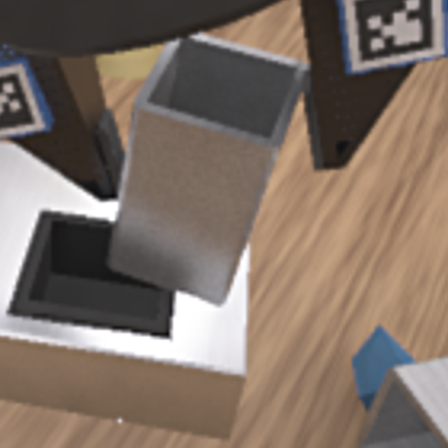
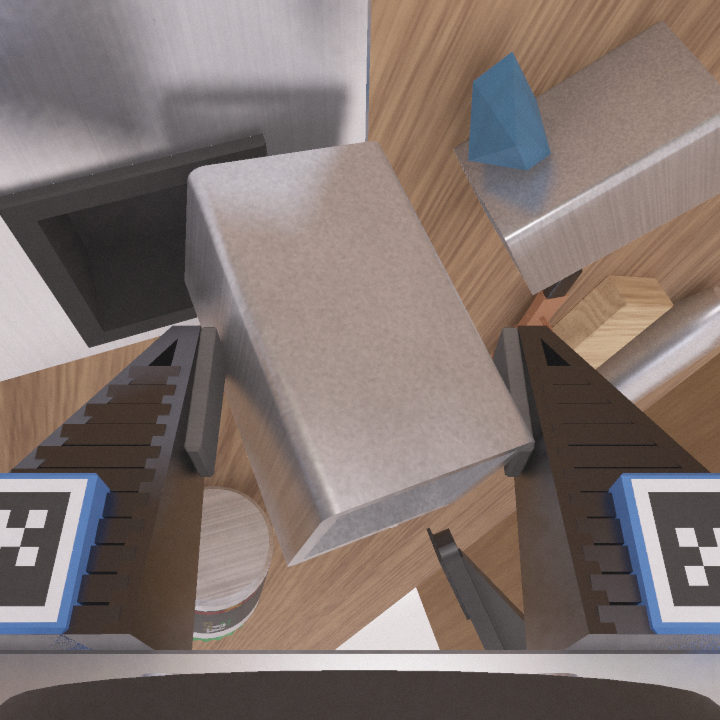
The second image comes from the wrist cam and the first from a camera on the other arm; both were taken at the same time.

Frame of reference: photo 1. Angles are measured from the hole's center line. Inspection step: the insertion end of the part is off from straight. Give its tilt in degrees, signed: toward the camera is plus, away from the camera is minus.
-7°
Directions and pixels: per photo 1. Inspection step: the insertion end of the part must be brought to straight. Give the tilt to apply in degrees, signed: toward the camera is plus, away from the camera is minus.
7°
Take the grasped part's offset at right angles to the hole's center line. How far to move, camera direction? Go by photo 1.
7.1 mm toward the camera.
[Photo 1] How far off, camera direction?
7.1 mm too far from the camera.
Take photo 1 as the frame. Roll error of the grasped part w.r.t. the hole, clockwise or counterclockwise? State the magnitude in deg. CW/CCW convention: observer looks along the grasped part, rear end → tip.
12° clockwise
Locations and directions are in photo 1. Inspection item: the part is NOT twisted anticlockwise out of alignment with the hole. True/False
True
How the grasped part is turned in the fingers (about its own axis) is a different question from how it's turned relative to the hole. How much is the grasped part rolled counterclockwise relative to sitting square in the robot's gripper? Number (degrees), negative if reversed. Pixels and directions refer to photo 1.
-15
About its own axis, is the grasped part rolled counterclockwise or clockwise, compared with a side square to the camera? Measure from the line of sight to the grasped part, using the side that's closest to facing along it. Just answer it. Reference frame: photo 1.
clockwise
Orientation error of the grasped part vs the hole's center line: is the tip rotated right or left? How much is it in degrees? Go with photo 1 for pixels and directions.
3° left
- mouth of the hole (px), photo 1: [100, 266]
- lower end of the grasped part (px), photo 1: [181, 245]
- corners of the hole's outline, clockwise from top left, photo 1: [52, 219], [168, 235], [156, 320], [27, 299]
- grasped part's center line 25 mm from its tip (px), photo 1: [200, 173]
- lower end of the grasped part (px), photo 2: [277, 218]
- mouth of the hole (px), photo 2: [167, 258]
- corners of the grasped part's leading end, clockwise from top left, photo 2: [187, 168], [383, 139], [341, 253], [184, 287]
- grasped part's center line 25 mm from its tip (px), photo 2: [334, 350]
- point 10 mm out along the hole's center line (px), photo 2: [179, 304]
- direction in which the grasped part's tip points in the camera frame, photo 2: [-0.38, -0.86, 0.34]
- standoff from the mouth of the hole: 4.2 mm
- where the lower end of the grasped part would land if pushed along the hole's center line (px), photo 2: [270, 199]
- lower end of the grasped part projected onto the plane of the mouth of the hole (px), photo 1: [179, 257]
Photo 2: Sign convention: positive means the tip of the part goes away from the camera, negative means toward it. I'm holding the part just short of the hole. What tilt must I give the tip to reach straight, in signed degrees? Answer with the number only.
7
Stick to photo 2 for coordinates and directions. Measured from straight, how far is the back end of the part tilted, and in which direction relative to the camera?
7°, away from the camera
